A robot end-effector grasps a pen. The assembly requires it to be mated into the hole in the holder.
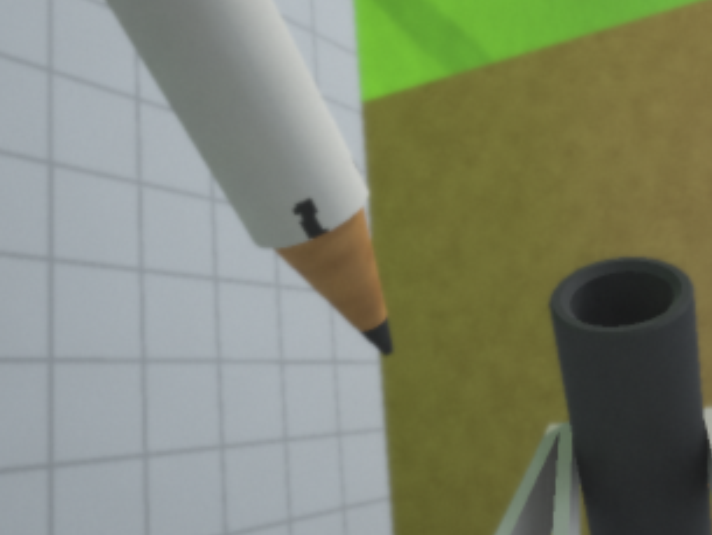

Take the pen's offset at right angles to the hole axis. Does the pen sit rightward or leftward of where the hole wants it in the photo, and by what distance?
Leftward, 24.5 mm
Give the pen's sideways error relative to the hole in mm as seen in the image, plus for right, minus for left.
-24.5 mm
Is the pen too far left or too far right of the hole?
left
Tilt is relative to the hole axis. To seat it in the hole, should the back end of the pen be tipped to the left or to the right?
right
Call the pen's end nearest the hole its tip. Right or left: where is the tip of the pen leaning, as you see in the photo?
right
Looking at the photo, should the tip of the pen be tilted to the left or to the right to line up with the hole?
To the left.
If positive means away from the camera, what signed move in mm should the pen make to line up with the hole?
+2.2 mm
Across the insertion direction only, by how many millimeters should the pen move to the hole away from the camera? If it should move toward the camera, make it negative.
+2.2 mm
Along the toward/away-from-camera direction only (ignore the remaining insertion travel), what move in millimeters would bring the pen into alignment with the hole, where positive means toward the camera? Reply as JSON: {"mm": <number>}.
{"mm": -2.2}
